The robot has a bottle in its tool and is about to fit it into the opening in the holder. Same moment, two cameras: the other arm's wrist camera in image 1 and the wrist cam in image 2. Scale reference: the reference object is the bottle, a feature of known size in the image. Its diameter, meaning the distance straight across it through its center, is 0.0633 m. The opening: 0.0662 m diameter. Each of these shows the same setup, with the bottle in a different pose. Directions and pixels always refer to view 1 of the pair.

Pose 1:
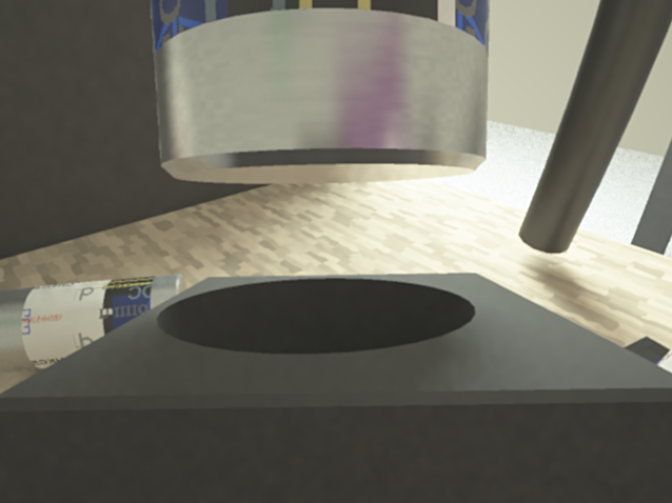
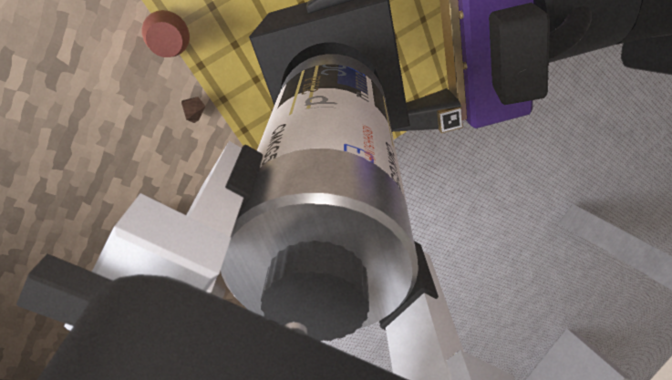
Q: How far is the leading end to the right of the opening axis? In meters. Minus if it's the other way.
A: 0.002
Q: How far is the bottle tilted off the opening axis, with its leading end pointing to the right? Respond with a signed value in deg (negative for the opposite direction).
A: 0
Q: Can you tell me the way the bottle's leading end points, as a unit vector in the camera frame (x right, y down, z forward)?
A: [0.02, 0.99, 0.11]

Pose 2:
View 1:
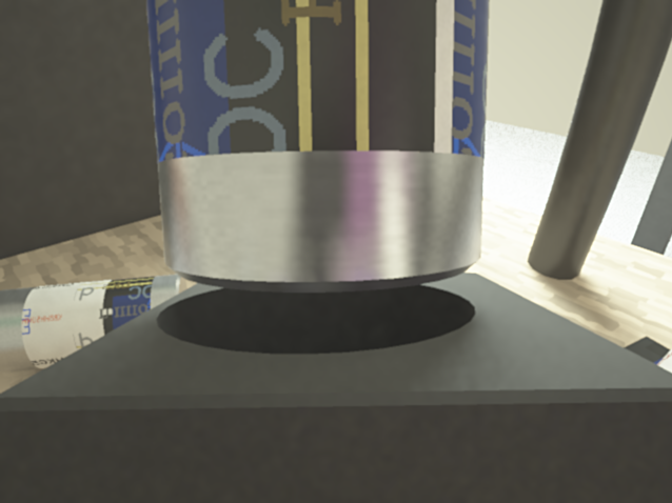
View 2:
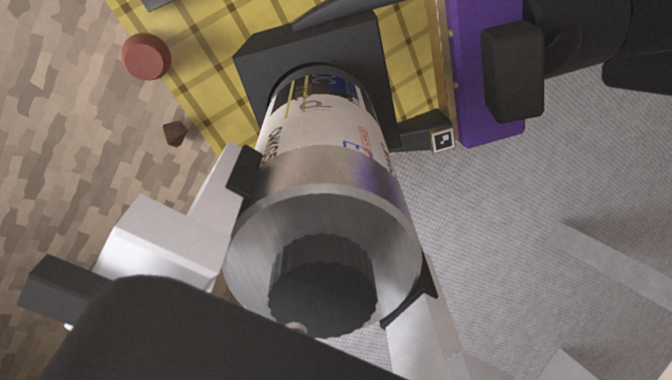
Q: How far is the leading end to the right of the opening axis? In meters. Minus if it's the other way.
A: 0.002
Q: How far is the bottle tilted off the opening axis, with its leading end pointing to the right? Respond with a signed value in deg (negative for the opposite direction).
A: 0
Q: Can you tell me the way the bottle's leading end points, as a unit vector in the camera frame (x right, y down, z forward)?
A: [0.01, 0.99, 0.14]

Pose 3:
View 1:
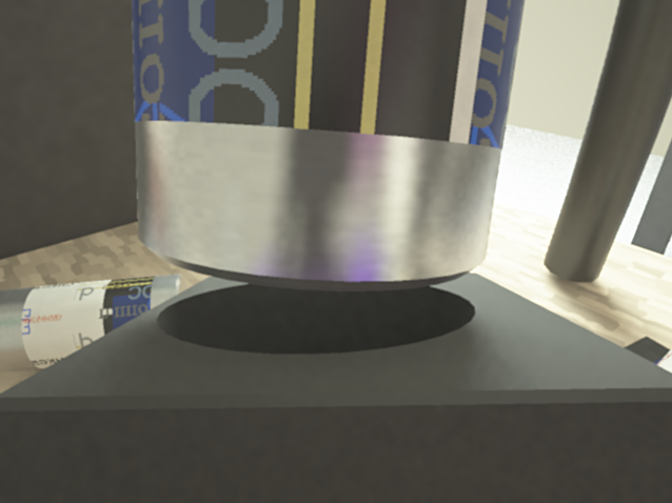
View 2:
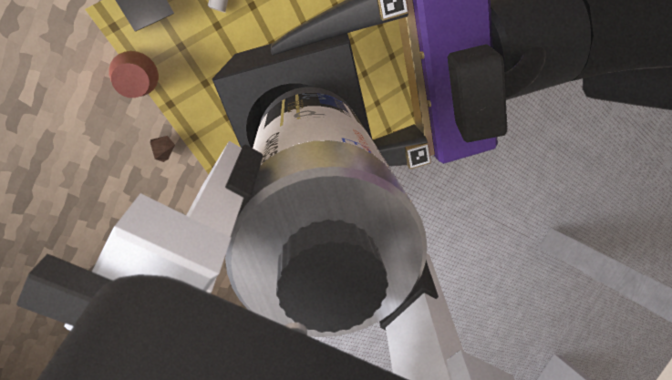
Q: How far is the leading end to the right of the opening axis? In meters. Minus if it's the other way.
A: 0.000
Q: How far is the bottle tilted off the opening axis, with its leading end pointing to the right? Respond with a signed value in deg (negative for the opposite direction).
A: -5
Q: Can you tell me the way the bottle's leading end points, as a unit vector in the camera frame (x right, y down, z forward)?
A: [-0.07, 0.97, 0.22]
